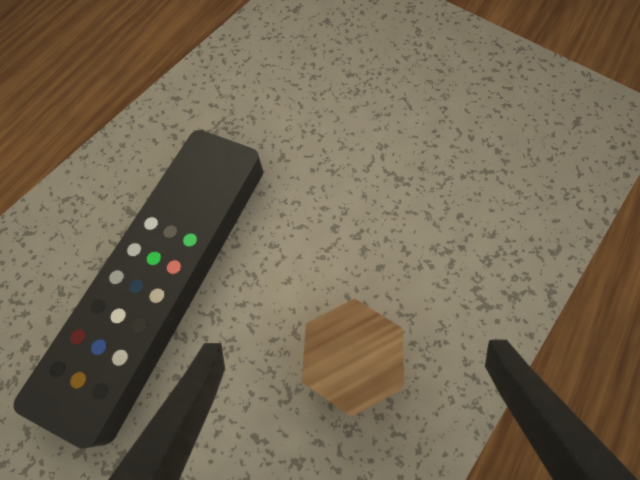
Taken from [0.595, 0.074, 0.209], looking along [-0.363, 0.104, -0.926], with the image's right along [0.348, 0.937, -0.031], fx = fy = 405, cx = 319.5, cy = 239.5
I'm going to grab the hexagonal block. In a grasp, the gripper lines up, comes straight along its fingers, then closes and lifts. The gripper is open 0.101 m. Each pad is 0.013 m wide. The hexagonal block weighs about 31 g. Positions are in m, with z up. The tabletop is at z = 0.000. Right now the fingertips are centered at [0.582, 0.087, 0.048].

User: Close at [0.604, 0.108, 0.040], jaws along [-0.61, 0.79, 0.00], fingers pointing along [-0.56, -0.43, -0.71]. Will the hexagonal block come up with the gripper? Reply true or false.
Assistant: false
